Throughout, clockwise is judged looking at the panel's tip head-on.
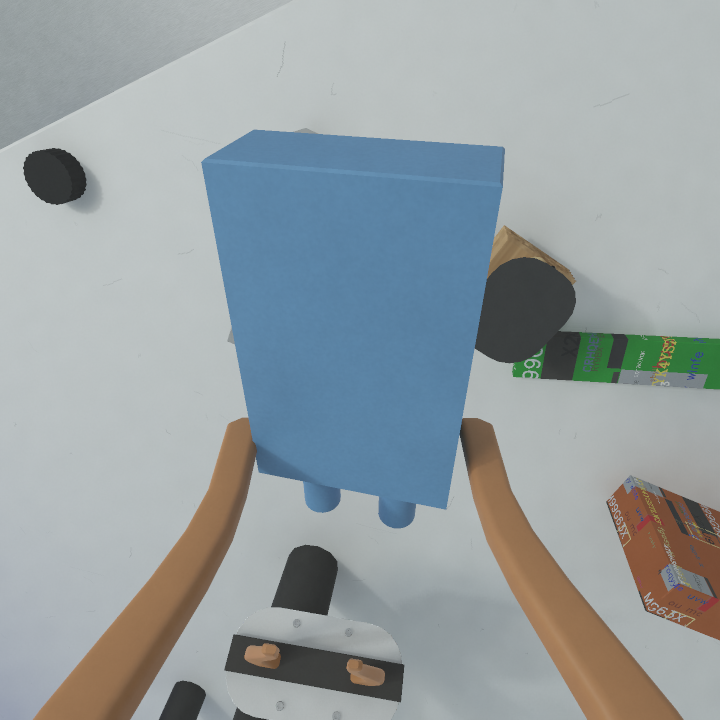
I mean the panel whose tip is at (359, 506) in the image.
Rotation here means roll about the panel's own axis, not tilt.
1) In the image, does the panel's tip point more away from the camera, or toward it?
Away
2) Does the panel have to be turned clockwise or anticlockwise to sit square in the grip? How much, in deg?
14° clockwise
